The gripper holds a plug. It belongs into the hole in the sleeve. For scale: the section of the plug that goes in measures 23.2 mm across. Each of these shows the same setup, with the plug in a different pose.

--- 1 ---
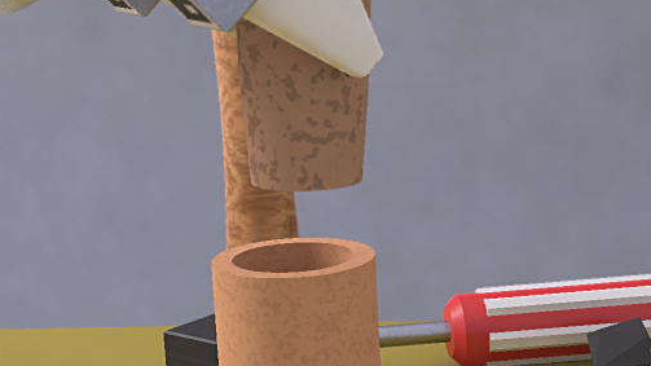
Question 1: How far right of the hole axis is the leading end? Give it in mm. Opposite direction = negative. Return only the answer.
3.5
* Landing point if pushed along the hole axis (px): (311, 272)

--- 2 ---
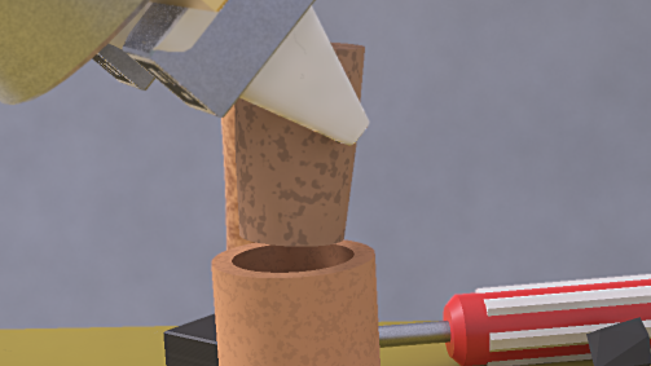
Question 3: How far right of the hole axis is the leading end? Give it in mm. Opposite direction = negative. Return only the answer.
0.0
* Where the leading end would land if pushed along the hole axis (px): (292, 256)

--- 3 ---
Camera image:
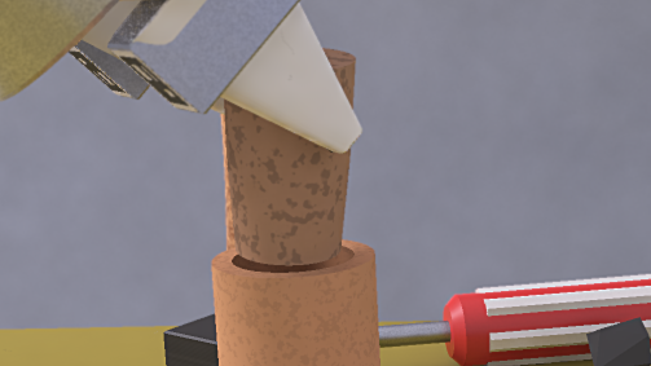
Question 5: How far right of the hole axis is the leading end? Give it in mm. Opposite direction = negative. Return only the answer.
-0.8
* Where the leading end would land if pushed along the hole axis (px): (288, 261)

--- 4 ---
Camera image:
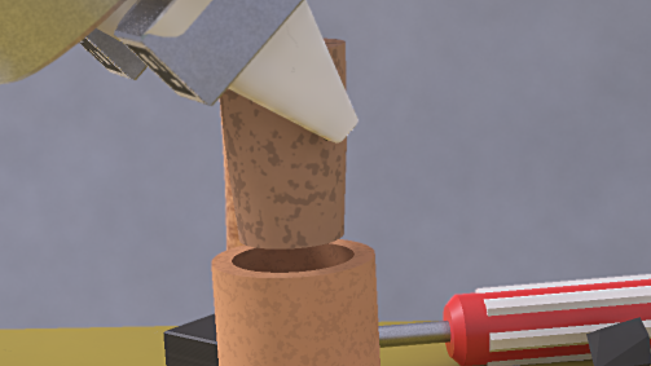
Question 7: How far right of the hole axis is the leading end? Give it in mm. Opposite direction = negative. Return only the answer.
0.0
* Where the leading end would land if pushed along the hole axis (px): (292, 256)

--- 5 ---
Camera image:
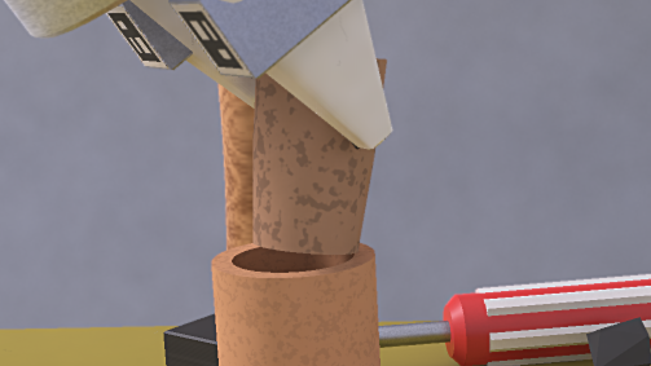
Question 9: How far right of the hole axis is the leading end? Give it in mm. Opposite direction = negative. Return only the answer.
2.5
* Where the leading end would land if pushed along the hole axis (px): (305, 258)

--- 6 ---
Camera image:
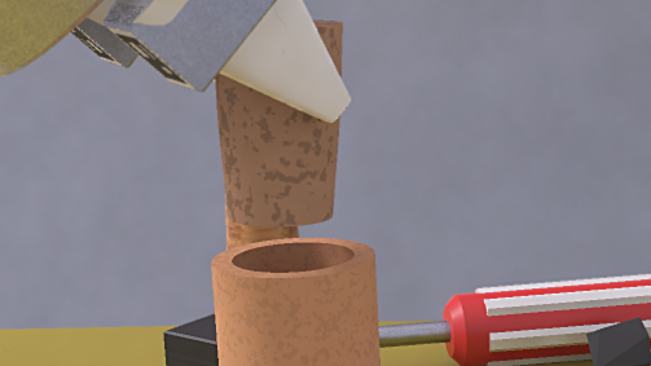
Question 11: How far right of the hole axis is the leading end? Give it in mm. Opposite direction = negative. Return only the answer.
-1.9
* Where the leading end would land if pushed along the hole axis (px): (282, 256)

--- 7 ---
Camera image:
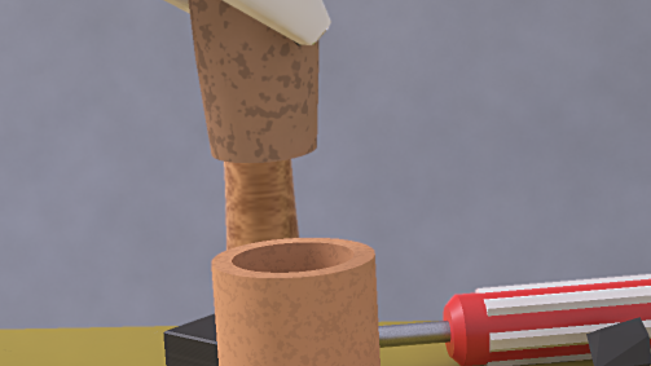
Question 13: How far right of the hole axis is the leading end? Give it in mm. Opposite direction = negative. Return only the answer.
-4.2
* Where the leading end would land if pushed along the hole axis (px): (271, 258)
